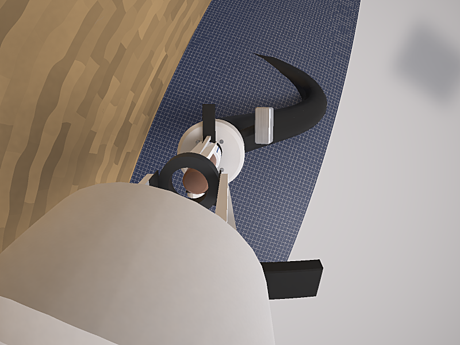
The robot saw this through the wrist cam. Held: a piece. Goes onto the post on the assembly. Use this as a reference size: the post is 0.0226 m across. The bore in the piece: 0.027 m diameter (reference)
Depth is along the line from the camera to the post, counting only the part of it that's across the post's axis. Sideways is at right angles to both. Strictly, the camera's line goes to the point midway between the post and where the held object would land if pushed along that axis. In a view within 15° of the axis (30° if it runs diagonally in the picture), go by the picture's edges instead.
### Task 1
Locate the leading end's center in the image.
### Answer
[190, 181]
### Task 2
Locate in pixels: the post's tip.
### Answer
[195, 182]
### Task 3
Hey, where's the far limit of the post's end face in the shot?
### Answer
[191, 191]
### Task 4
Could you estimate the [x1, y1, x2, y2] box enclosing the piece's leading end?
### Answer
[161, 152, 220, 207]
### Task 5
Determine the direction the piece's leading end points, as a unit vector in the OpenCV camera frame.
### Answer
[0.01, -0.33, 0.94]
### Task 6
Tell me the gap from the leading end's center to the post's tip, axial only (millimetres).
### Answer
25 mm
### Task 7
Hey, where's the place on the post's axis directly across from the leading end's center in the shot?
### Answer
[189, 195]
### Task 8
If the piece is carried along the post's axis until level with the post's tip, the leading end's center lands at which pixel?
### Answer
[196, 169]
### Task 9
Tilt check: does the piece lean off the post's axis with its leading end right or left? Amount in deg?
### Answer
left, 2°
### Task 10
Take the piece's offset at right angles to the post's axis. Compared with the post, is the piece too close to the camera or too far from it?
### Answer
Too close
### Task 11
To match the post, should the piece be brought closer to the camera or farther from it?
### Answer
Farther
